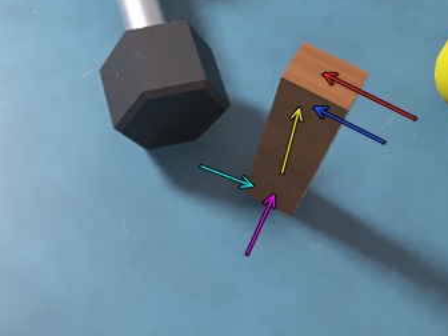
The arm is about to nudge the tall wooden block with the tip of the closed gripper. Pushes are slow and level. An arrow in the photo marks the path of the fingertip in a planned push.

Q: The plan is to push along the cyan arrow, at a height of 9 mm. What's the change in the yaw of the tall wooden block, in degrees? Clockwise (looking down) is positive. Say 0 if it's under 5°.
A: -18
